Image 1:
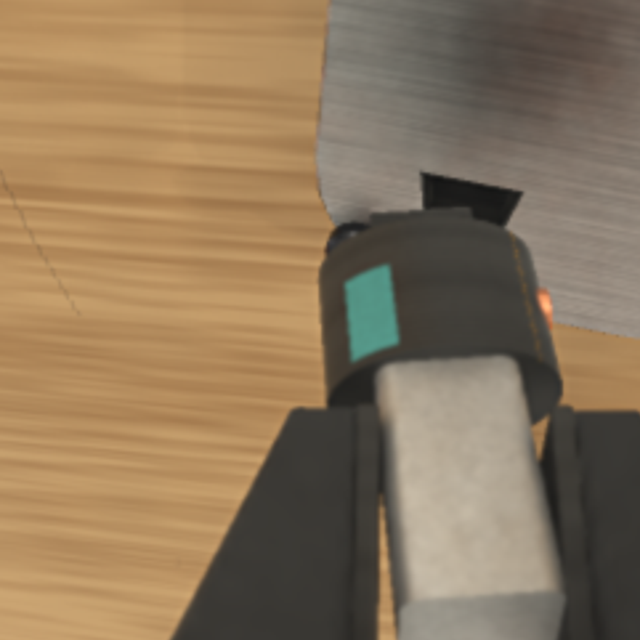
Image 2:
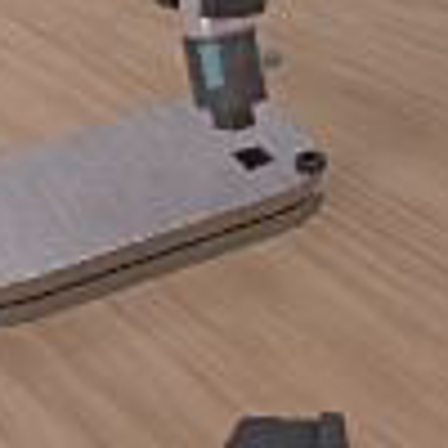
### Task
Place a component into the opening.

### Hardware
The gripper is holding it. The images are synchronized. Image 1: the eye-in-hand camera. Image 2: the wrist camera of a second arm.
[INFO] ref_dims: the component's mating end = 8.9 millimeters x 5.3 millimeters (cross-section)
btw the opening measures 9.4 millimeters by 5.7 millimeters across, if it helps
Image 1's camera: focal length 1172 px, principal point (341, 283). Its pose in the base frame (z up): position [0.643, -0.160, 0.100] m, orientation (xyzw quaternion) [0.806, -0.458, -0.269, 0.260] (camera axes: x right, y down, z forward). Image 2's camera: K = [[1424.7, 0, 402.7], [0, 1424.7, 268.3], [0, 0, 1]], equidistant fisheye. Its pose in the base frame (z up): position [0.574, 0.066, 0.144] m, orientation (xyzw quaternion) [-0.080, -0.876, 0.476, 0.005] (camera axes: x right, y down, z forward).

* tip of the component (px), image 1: (419, 230)
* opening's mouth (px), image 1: (466, 206)
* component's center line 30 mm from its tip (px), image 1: (463, 519)
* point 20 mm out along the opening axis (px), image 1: (439, 351)
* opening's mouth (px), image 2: (253, 157)
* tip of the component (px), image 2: (236, 127)
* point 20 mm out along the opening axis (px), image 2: (241, 67)
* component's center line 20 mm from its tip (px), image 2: (217, 27)
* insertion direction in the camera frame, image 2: [0.07, 0.83, 0.55]
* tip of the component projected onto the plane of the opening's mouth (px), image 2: (242, 171)
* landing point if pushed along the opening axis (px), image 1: (434, 165)

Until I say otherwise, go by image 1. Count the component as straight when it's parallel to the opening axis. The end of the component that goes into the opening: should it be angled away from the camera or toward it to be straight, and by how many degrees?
Away from the camera, 2.4°

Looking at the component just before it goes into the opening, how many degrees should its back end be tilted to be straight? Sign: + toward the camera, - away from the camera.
+2.4°

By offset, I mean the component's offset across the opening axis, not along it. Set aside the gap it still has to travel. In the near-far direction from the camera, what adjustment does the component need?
Move it farther from the camera.

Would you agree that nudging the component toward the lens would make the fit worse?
Yes

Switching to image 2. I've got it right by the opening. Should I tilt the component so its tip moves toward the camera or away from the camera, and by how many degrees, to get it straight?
Tip away from the camera, 15.0°

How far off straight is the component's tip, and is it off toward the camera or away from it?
15.0°, toward the camera

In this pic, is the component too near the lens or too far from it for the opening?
Too near

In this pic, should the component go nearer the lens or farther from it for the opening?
Farther
